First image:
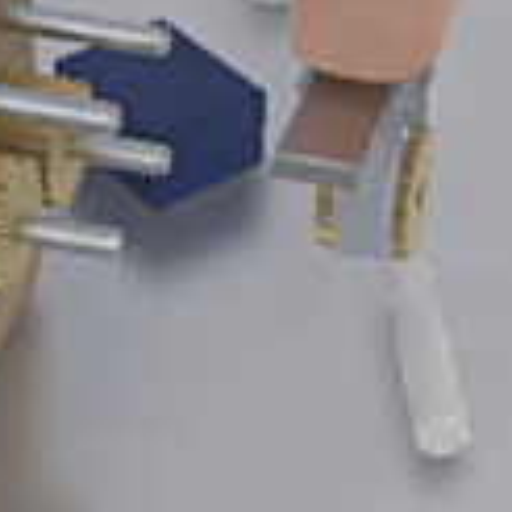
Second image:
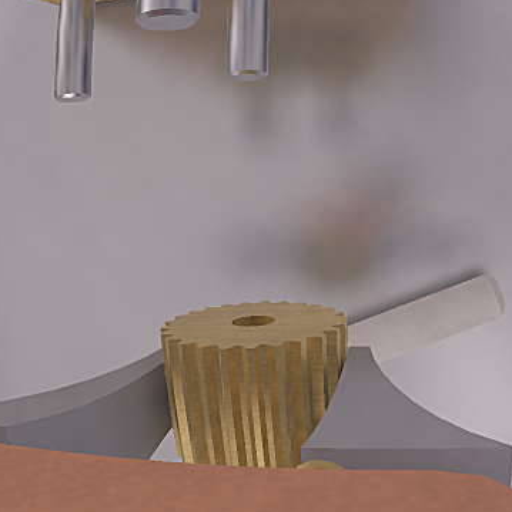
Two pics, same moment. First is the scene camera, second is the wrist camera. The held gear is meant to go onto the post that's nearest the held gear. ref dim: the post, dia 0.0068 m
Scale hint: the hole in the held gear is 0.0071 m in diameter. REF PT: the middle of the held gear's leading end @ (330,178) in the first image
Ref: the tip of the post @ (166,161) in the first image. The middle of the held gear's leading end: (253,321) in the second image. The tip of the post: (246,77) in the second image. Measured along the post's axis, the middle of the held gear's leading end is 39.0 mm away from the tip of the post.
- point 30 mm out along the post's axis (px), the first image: (291,183)
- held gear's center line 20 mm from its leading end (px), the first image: (416,193)
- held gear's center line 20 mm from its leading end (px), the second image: (262,434)
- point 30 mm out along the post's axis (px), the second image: (249,262)
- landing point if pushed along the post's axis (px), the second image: (247,74)
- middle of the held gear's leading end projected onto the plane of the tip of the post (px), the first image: (167,149)
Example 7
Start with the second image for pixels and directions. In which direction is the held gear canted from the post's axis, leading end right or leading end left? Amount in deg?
0.0°
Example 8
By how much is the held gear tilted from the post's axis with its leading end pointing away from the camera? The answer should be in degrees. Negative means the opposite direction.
0.0
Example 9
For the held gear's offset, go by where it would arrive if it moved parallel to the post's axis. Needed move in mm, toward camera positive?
-2.9 mm
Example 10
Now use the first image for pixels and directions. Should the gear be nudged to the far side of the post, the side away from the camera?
Yes
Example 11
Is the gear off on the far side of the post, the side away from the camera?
No
